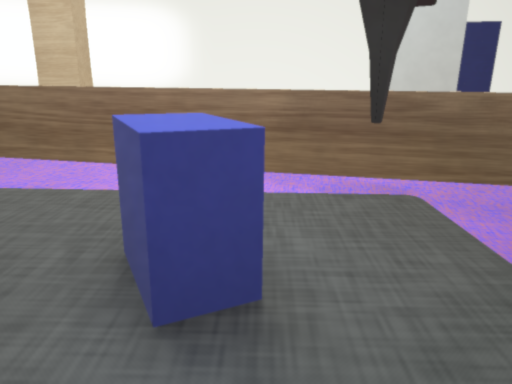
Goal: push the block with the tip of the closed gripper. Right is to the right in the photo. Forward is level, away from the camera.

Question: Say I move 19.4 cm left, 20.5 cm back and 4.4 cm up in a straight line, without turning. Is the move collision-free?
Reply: Yes
